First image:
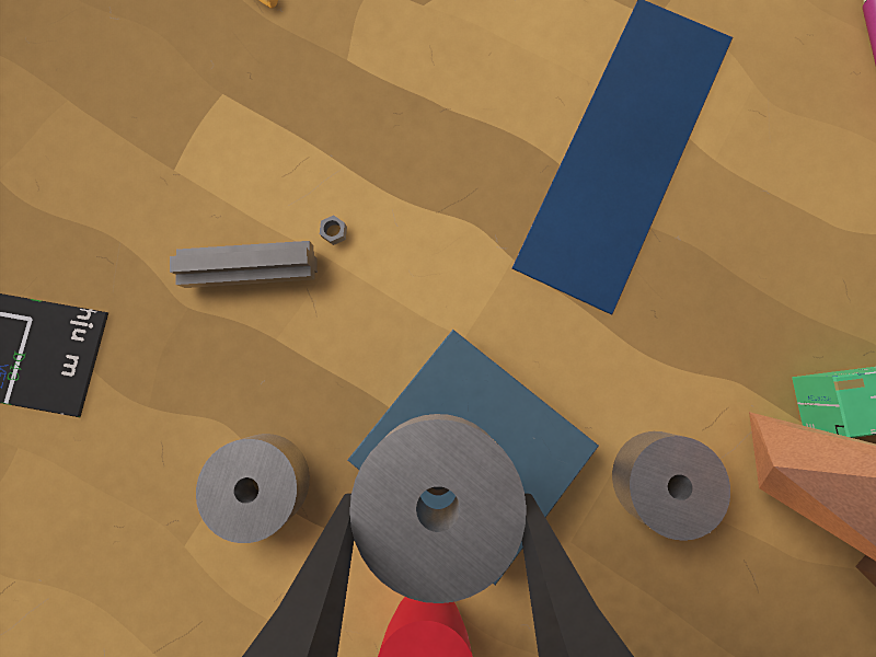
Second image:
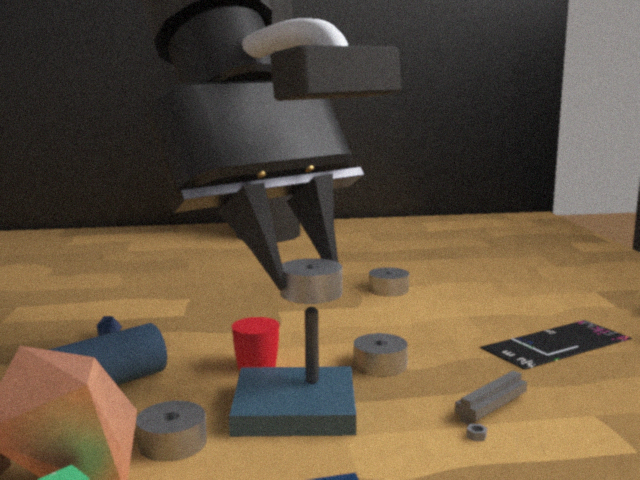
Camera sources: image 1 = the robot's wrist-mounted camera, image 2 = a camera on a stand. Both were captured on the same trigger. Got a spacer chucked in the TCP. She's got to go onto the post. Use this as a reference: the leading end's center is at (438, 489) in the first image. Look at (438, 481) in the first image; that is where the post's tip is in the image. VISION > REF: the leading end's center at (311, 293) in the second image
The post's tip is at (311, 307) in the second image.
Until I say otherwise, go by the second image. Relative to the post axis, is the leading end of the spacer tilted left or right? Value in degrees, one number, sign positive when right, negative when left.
0
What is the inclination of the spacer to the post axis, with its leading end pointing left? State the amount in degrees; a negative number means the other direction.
0
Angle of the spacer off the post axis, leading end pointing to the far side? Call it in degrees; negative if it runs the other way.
0
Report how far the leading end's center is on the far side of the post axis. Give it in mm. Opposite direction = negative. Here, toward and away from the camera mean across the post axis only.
0
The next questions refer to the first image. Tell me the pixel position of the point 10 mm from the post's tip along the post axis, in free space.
(438, 490)
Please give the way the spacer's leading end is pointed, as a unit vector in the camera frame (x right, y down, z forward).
[0.00, 0.12, 0.99]
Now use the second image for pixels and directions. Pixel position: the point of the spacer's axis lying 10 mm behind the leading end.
(310, 276)
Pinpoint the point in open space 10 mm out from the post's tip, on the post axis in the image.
(311, 291)
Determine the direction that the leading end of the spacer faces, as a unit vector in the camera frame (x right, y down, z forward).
[0.01, 0.97, 0.24]
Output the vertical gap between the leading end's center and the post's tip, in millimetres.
8
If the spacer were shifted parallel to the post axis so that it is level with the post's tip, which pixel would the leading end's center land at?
(311, 307)
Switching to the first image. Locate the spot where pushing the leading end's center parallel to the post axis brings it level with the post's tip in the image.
(438, 481)
